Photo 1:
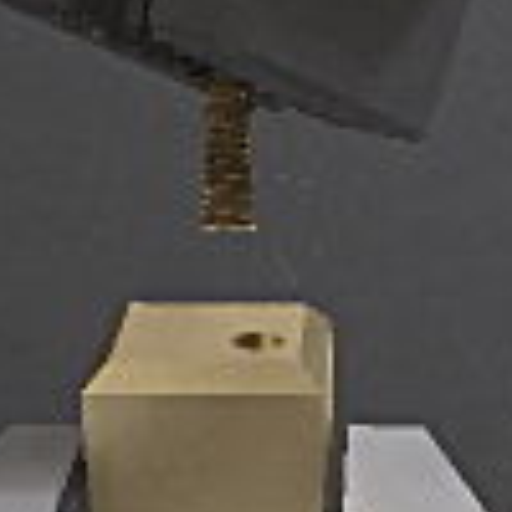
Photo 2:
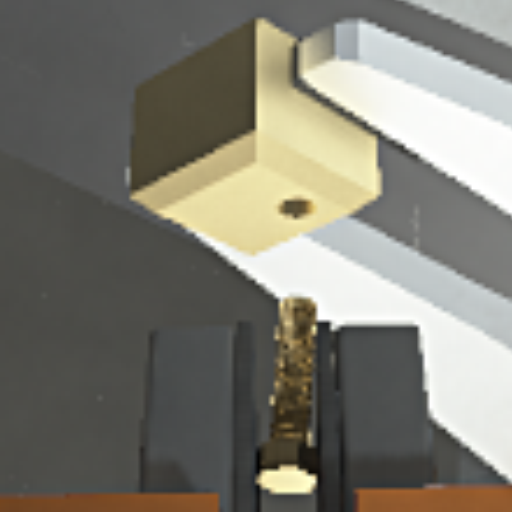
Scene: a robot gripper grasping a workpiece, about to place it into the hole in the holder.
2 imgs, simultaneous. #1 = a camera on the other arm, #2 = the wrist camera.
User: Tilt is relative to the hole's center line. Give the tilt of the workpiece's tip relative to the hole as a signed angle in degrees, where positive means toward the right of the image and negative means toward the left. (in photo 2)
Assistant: +3.6°
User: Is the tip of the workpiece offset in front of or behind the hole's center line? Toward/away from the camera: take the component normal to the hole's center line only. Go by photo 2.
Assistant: behind
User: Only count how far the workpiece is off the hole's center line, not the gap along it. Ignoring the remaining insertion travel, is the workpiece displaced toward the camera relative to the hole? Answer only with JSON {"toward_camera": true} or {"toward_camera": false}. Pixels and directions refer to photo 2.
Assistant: {"toward_camera": false}
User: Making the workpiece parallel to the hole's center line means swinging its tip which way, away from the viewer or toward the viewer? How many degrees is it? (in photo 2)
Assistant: 7.6 degrees toward
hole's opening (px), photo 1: (257,341)
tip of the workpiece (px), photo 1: (227,228)
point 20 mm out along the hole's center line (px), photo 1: (249,91)
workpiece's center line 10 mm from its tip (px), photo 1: (229,95)
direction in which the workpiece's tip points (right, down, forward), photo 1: [-0.06, 0.94, 0.33]
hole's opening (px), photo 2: (297,208)
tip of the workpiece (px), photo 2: (298,304)
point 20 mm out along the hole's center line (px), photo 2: (298,384)
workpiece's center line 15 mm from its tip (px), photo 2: (290,431)
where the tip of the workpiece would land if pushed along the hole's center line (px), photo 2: (297,221)
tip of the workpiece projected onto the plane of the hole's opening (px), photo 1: (231,349)
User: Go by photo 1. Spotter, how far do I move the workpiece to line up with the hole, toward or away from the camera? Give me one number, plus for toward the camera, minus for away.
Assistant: -2 mm
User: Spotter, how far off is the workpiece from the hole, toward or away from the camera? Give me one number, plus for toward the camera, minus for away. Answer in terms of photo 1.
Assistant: +2 mm
